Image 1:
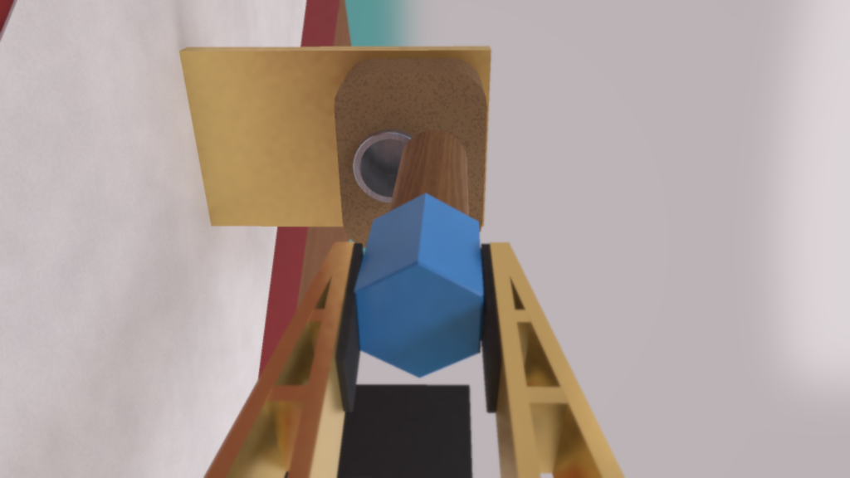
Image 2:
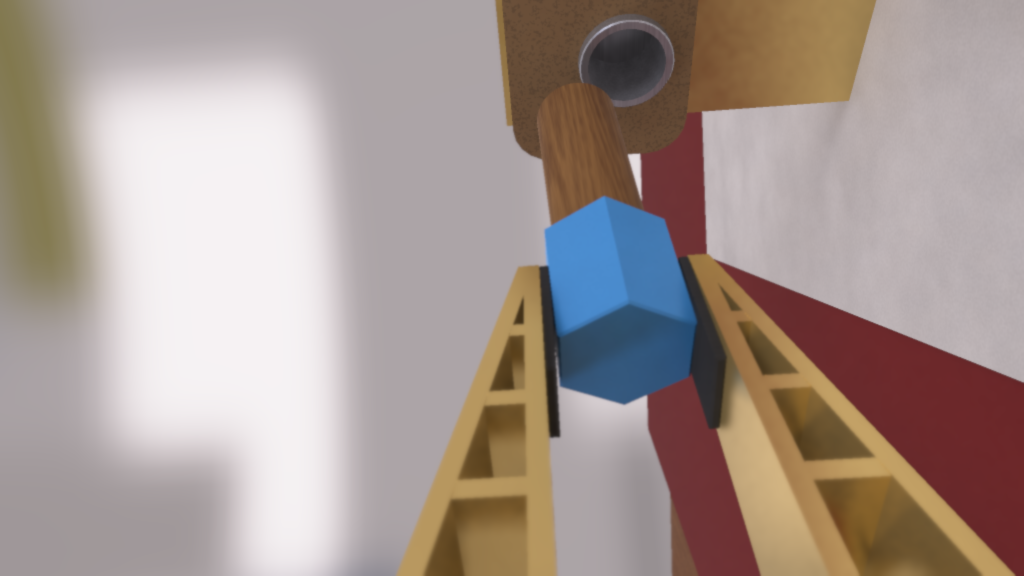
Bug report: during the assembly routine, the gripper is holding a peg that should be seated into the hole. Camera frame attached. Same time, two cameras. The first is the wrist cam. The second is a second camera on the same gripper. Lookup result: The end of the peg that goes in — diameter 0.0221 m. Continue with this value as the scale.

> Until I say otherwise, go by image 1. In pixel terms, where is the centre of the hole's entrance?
(390, 168)

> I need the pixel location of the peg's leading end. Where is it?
(434, 161)

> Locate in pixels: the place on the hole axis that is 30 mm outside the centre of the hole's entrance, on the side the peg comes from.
(384, 202)

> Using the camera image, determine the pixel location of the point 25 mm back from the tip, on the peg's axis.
(431, 192)

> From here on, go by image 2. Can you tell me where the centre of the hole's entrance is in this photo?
(626, 66)

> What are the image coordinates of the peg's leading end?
(576, 118)

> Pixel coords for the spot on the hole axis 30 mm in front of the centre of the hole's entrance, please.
(641, 122)

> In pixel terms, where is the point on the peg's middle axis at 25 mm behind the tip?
(586, 168)

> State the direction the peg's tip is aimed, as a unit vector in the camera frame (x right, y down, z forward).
[-0.04, -0.68, 0.73]

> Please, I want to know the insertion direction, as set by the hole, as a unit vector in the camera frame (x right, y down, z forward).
[-0.02, -0.70, 0.71]

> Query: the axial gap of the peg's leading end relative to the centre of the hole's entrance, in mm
13.6 mm

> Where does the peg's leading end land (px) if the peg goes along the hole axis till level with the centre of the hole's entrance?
(572, 94)

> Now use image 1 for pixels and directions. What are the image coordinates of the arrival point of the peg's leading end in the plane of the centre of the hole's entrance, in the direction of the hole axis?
(434, 148)

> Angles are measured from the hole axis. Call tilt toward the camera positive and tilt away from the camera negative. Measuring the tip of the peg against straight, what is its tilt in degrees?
+2°

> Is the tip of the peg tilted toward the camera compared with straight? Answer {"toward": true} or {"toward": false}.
{"toward": true}

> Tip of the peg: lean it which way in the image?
Left

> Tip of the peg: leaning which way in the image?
Right

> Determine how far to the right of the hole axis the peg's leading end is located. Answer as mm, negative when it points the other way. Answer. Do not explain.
14.7

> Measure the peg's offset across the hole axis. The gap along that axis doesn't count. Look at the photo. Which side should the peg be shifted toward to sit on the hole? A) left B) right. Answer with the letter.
A

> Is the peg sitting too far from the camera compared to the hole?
No
